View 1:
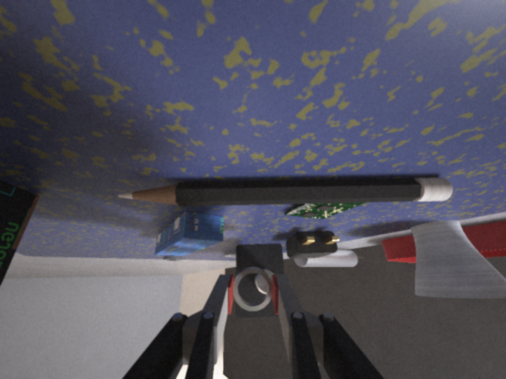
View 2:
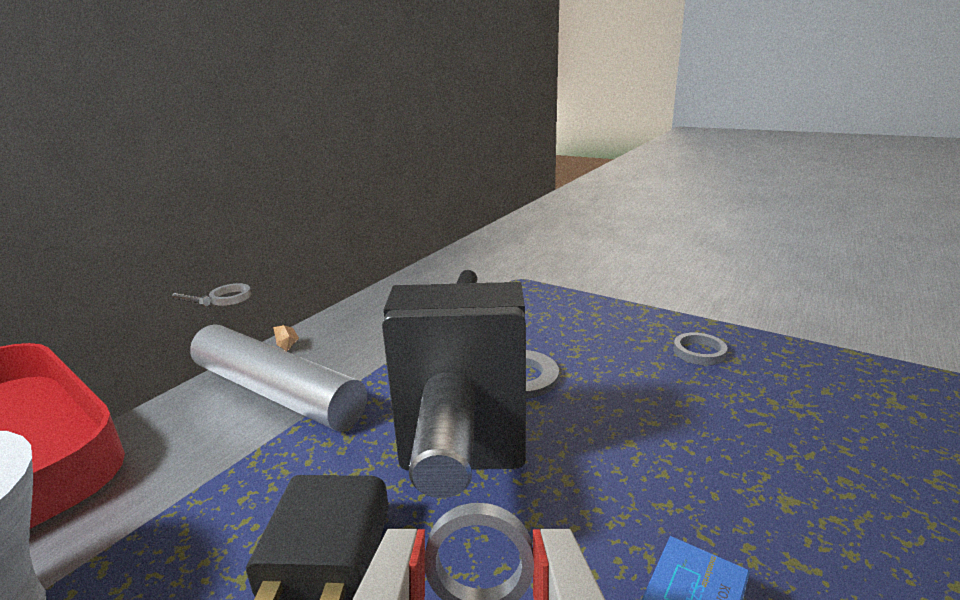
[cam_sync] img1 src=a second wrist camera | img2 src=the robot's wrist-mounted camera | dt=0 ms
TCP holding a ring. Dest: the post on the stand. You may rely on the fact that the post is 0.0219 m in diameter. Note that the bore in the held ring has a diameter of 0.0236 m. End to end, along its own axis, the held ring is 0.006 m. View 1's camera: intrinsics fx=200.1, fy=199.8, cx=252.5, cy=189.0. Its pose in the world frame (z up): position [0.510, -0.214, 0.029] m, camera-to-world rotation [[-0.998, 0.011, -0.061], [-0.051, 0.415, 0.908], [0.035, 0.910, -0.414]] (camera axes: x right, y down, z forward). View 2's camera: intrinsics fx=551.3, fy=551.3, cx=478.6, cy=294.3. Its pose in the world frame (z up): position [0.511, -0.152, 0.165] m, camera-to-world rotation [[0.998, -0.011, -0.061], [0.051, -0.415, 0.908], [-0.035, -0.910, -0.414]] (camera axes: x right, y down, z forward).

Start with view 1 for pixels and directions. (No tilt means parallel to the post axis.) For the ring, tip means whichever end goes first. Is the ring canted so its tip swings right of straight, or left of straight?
Left

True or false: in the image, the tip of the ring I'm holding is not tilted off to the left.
False

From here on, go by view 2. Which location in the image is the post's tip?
(440, 477)

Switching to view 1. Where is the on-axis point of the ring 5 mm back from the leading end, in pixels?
(253, 289)

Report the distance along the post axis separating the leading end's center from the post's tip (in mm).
33.6 mm

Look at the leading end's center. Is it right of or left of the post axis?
Left

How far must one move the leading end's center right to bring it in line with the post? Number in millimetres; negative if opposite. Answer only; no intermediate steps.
14.0

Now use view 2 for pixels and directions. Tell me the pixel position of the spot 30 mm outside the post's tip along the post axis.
(432, 550)

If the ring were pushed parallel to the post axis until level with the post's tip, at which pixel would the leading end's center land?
(480, 468)

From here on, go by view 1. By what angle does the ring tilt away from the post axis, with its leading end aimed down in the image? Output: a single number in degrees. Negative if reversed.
-15

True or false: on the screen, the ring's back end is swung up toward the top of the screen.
False

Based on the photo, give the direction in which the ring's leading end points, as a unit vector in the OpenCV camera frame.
[-0.05, 0.16, 0.99]

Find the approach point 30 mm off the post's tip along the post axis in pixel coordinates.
(270, 281)

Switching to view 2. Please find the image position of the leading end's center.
(479, 551)

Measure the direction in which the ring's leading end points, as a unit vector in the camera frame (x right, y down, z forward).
[0.05, -0.16, 0.99]

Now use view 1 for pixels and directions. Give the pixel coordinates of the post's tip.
(267, 281)

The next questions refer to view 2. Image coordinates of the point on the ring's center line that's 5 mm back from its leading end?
(478, 562)

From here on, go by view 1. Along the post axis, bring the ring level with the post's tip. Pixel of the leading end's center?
(252, 285)

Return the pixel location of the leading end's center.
(252, 287)

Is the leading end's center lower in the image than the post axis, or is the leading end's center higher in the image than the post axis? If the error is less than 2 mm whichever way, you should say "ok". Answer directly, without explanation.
Lower

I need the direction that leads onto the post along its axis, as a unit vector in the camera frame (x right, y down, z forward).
[-0.01, 0.41, 0.91]
